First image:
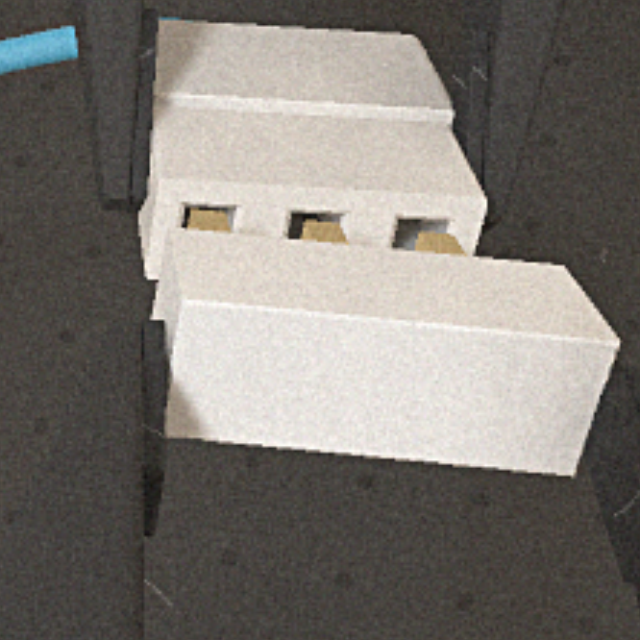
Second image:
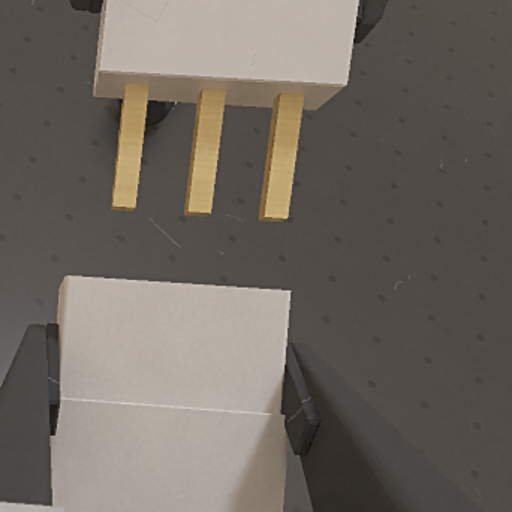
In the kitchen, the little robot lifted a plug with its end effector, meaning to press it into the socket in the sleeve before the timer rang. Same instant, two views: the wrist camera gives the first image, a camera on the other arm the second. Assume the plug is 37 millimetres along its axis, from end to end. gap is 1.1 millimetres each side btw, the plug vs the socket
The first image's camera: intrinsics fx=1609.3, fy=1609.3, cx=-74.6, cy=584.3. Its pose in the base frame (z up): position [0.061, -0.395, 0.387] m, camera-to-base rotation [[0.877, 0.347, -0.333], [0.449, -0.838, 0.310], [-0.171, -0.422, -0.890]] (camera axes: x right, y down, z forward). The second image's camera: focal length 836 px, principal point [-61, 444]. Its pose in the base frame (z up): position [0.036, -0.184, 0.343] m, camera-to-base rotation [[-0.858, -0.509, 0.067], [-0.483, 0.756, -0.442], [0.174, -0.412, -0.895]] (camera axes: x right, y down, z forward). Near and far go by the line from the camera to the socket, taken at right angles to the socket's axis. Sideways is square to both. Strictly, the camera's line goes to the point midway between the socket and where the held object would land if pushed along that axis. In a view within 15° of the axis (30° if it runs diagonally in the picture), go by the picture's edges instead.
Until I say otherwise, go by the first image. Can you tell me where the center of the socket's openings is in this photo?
[313, 239]
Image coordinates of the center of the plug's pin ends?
[318, 238]
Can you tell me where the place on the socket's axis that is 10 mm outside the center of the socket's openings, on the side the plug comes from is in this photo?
[326, 282]
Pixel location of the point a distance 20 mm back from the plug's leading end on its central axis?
[350, 313]
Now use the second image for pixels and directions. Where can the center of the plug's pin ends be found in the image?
[197, 213]
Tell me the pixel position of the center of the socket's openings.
[169, 290]
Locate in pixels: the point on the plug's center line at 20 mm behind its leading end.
[212, 86]
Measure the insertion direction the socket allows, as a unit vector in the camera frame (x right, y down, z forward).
[-0.08, 1.00, 0.01]
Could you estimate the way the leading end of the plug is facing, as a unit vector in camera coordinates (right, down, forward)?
[-0.09, 0.99, 0.12]
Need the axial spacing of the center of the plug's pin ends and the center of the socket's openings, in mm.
11.5
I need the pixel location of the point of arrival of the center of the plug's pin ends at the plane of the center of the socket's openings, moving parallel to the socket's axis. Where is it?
[191, 284]
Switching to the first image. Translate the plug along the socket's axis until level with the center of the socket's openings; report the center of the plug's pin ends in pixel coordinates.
[303, 189]
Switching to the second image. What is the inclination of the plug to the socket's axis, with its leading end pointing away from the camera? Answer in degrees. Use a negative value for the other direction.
6
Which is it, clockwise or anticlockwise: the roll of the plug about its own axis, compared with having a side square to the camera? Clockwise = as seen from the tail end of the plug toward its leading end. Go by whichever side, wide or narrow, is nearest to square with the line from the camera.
anticlockwise
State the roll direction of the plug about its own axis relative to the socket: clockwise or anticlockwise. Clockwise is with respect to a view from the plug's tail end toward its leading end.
clockwise
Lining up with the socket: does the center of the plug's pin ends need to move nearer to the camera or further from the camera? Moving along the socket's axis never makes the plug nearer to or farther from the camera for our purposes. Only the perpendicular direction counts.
further
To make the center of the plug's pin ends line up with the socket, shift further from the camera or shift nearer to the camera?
further
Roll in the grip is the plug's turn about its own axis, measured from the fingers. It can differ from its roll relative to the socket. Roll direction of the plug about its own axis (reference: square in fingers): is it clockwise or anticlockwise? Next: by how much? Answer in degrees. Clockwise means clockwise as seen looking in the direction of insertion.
2 deg clockwise
